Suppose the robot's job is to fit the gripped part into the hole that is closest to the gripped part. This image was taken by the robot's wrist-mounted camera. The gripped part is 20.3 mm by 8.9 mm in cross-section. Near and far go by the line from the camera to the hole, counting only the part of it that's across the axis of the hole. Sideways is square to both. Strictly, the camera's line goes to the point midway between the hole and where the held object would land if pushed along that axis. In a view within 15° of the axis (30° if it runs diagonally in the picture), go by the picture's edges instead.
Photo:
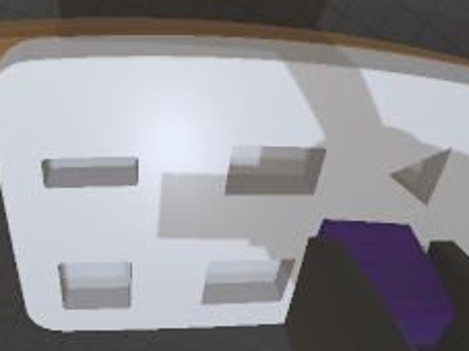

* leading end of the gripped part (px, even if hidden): (359, 236)
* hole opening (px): (275, 171)
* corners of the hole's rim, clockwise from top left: (232, 145), (327, 148), (313, 195), (224, 194)
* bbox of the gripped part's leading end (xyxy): [312, 219, 404, 251]
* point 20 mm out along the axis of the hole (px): (296, 217)
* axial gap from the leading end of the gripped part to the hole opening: 44.0 mm
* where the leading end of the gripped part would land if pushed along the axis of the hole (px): (295, 122)
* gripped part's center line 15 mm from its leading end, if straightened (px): (387, 293)
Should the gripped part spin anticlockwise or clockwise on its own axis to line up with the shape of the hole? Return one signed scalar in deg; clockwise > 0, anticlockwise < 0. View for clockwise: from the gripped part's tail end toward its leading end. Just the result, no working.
-2.4
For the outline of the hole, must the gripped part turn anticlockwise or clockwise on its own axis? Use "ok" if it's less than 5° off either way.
ok
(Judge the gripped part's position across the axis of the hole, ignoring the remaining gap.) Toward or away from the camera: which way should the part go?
Away from the camera
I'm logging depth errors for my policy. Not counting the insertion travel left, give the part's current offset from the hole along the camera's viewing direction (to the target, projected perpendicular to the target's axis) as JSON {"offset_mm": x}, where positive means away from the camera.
{"offset_mm": -11.7}
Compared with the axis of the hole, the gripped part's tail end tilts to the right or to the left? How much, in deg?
0.8° left
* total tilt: 1.5°
